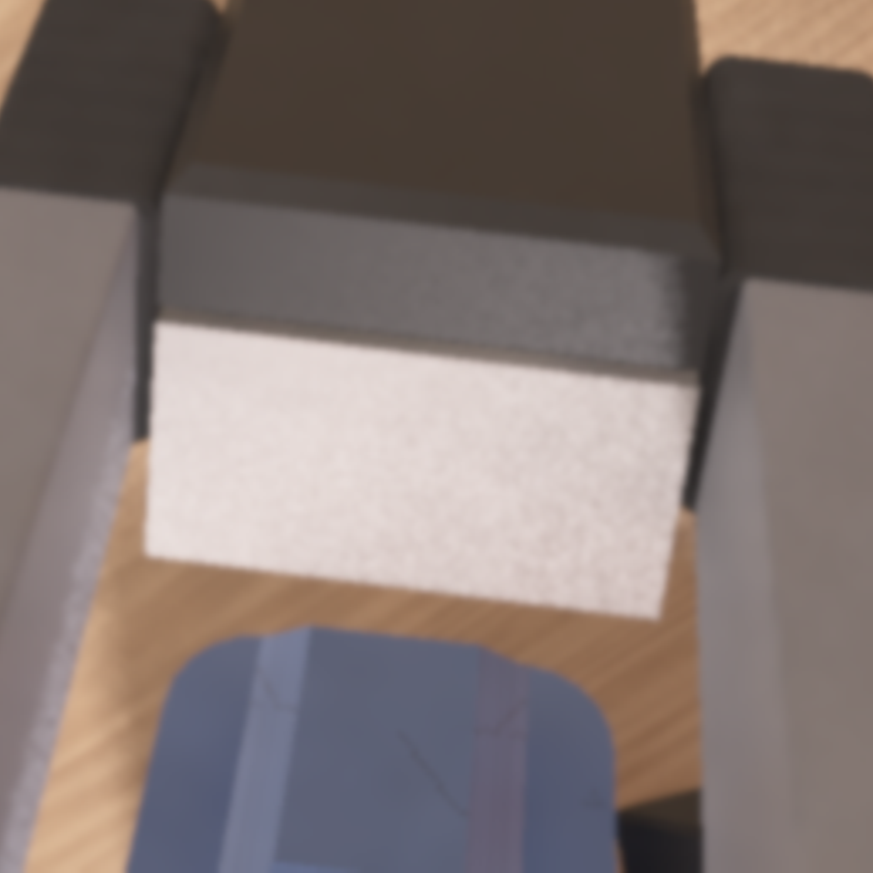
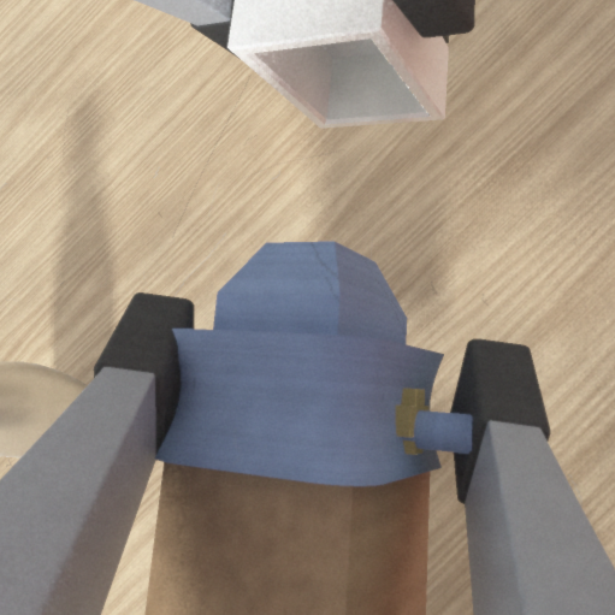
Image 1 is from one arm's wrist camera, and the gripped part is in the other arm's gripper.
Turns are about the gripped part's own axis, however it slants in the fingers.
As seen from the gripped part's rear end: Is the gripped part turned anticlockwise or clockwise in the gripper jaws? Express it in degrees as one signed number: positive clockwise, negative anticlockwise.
-25
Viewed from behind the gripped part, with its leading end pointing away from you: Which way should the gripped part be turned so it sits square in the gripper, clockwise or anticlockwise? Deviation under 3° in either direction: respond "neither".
Clockwise
